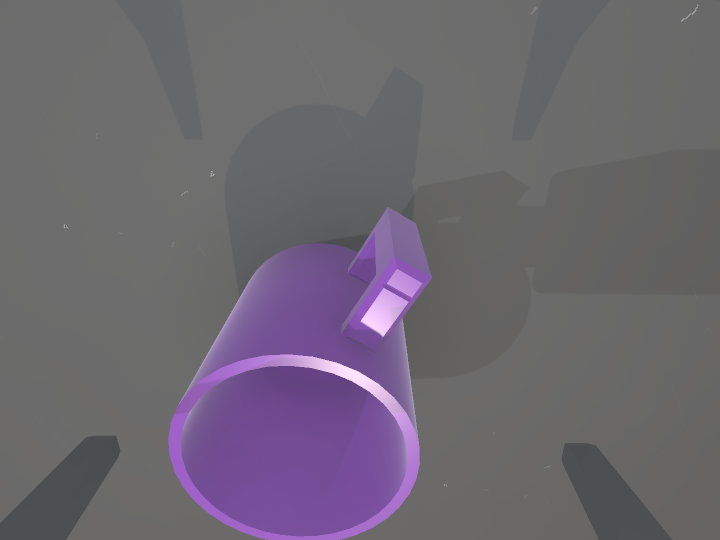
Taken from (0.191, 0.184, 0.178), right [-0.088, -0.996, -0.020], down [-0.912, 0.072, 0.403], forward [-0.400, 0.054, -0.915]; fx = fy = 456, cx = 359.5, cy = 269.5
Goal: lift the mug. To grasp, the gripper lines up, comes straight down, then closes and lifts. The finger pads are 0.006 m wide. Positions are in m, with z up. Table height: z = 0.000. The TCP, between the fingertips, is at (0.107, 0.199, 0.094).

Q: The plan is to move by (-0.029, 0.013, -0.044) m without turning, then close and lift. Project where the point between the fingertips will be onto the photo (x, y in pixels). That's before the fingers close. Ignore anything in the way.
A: (319, 417)

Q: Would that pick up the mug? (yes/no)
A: yes
